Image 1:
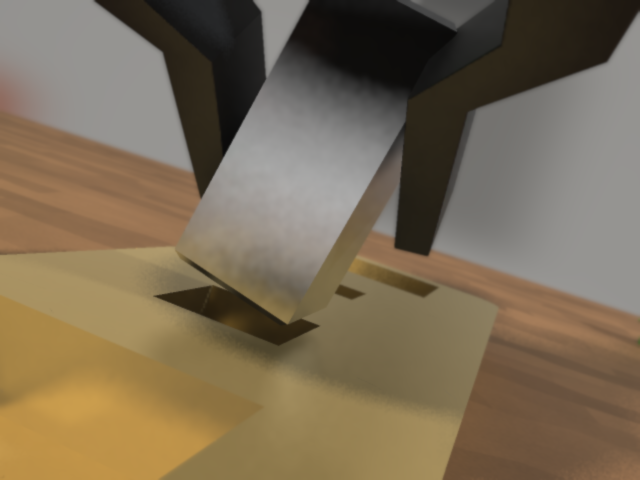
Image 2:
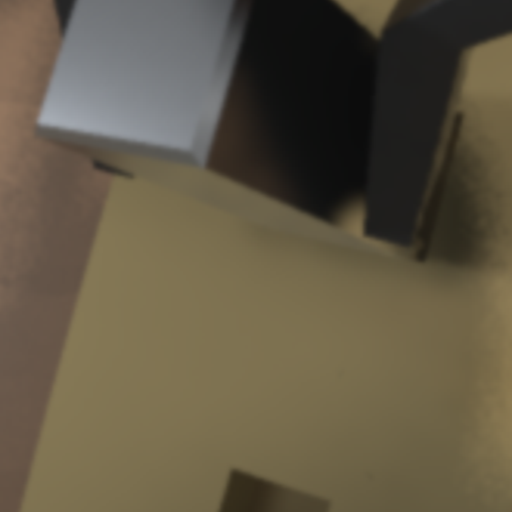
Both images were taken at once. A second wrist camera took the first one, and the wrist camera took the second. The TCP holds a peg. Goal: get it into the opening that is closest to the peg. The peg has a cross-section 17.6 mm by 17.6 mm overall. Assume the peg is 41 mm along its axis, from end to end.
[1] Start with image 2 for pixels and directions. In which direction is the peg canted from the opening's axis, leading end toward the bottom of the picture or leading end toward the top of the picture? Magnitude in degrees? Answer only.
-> 4° down
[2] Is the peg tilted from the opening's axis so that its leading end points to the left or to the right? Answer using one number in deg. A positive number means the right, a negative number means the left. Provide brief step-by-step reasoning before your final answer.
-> Leading end at (362, 170)
30 mm back along its center line: (217, 84)
If it were straight, that would be at (286, 96)
The difference has a component of 72.2 px to the left
At about 11.34 px/mm, that's 72.2 / 11.34 = 6.4 mm
Its rear end leans asin(6.4 / 30) = 12° that way, so its leading end points to the right
=> 12
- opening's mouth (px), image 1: (242, 311)
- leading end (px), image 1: (252, 286)
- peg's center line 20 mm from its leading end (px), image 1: (324, 158)
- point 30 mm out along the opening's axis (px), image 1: (307, 98)
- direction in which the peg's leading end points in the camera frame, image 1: [-0.49, 0.86, 0.15]
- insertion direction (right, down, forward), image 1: [-0.30, 0.95, 0.09]
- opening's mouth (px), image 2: (370, 169)
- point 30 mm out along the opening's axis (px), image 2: (300, 98)
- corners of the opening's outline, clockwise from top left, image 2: (319, 82), (464, 113), (424, 263), (278, 225)
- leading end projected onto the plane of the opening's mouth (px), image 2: (368, 177)
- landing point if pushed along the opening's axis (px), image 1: (244, 311)
